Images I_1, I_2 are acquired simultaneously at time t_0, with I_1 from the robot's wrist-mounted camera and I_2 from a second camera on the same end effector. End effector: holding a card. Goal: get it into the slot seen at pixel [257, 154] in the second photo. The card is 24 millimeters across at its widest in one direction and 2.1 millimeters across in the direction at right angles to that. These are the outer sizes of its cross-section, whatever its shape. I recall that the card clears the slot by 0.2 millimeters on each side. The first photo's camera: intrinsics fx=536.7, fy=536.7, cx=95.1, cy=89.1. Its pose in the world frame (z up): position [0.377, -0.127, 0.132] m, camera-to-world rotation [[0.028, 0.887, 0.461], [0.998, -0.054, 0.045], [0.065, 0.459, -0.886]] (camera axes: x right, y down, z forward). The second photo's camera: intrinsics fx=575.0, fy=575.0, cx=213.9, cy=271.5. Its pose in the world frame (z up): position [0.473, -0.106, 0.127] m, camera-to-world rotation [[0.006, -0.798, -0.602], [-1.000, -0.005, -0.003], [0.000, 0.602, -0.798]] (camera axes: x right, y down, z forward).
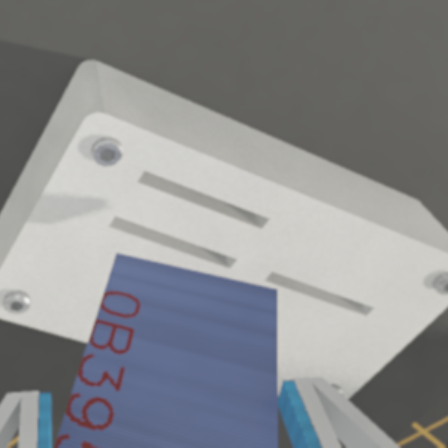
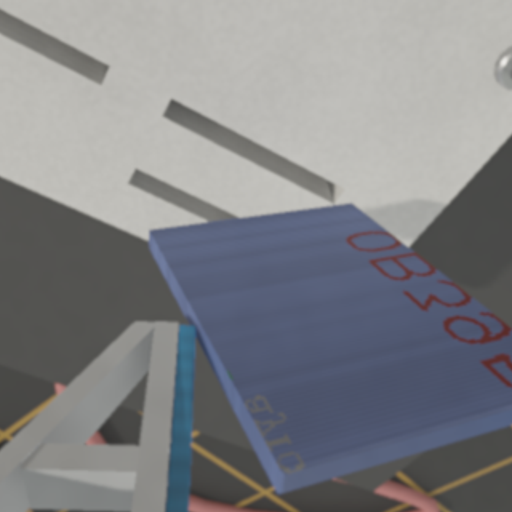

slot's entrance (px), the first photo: (174, 243)
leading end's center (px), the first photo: (193, 273)
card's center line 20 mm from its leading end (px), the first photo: (172, 405)
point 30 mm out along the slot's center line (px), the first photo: (223, 420)
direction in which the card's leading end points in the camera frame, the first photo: [0.27, -0.51, 0.81]
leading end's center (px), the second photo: (254, 223)
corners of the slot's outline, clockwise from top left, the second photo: (171, 97), (345, 189), (334, 204), (161, 116)
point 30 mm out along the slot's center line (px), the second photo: (280, 321)
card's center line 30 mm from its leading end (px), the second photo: (425, 415)
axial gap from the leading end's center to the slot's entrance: 10.1 mm
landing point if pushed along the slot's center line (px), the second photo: (250, 179)
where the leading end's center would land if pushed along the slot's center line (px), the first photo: (179, 227)
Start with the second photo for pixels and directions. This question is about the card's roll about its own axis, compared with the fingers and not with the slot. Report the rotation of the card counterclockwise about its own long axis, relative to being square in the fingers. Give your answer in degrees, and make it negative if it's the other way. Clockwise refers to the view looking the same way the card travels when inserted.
0.9
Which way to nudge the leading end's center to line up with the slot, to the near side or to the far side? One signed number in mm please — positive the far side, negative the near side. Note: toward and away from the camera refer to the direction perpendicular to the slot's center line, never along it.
-3.3
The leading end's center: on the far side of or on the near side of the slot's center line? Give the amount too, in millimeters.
far side, 3.3 mm
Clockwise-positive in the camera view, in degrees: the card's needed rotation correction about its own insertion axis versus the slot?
25.9°
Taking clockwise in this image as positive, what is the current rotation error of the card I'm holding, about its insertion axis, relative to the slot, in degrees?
-25.9°
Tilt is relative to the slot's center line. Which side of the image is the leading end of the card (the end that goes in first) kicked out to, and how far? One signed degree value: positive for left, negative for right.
20.1°
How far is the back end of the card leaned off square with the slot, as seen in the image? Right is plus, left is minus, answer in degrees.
20.1°
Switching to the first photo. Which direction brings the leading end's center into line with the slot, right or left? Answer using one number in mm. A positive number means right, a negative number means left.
-1.6
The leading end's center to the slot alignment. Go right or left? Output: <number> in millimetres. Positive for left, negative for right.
1.6
